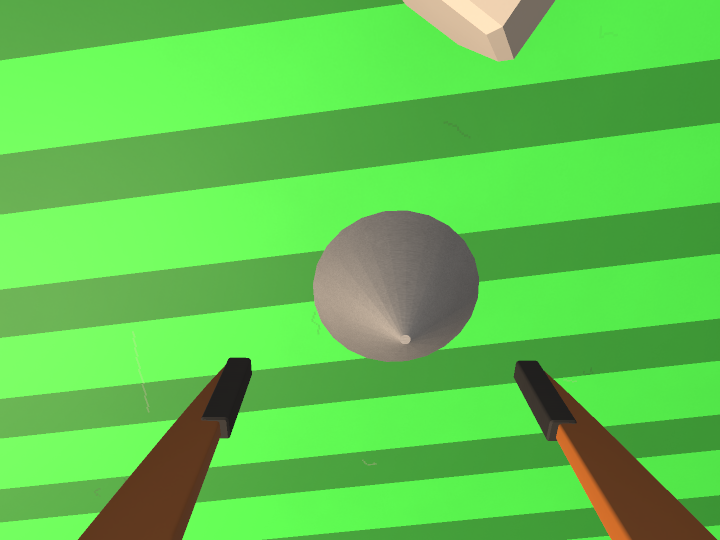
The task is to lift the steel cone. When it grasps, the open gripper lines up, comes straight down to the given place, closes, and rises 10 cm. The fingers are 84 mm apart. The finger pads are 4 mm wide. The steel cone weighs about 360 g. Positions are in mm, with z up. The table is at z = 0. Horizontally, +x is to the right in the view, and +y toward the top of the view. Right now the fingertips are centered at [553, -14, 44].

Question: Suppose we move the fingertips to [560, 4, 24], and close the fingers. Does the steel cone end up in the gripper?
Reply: No

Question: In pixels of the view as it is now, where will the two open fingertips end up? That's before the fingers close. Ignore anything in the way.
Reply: [281, 291] and [525, 294]

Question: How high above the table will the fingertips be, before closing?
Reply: 24 mm
